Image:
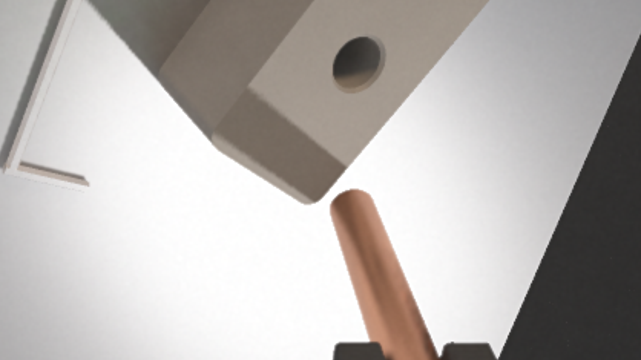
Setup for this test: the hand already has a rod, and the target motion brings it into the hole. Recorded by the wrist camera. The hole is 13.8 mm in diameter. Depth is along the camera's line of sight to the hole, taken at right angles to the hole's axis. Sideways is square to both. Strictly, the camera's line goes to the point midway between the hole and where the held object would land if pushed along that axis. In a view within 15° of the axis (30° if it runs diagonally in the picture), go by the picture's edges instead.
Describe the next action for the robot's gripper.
Tilt the rod's back end 13 degrees up in the image and 15 degrees away from the camera, pivoting on its tip. Move the rod 29.8 mm up in the image and 27.0 mm toward the camera. Then guide it straight in.

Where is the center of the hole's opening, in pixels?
(358, 64)

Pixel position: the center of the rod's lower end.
(351, 207)

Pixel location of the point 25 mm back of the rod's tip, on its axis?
(371, 262)

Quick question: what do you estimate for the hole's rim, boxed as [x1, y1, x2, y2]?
[334, 38, 382, 89]

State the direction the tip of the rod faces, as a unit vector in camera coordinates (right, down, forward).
[0.01, -0.53, 0.85]

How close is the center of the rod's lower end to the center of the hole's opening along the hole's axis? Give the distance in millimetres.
4.9 mm

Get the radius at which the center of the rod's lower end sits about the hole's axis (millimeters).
40.2 mm
